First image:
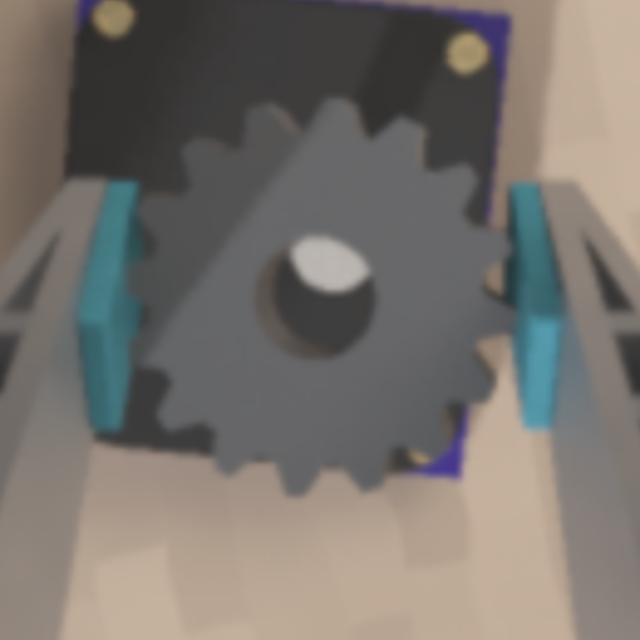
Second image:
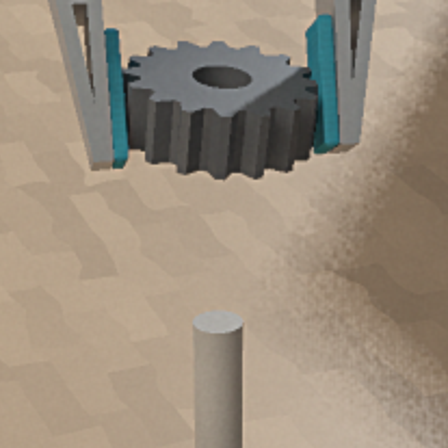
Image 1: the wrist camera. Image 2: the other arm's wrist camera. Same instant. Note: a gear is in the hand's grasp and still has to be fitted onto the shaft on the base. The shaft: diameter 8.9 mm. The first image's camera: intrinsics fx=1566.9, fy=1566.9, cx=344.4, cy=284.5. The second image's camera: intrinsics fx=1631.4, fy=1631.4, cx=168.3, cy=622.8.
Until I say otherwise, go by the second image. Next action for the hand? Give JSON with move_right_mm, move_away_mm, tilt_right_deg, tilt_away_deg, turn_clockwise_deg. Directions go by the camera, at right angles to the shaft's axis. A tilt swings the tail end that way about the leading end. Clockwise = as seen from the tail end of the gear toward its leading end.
{"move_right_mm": 0.1, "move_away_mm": -0.8, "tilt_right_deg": -6, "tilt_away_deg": 2, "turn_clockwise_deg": 0}
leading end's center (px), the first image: (328,291)
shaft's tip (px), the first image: (333,249)
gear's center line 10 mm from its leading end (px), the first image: (315,299)
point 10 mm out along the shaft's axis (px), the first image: (332,257)
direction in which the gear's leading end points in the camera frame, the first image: [0.10, -0.06, 0.99]
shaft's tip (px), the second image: (217,321)
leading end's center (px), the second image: (216,138)
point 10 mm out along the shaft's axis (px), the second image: (217,268)
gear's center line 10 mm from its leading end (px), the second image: (222,78)
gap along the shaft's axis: 33 mm
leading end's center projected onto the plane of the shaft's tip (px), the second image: (217,319)
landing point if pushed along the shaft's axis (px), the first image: (333,256)
